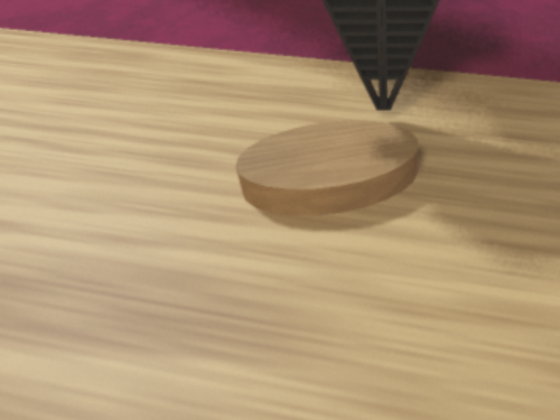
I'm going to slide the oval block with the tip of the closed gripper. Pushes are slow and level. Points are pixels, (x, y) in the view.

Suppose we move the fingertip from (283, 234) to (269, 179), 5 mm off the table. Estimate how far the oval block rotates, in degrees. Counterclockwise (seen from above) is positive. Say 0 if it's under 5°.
-27
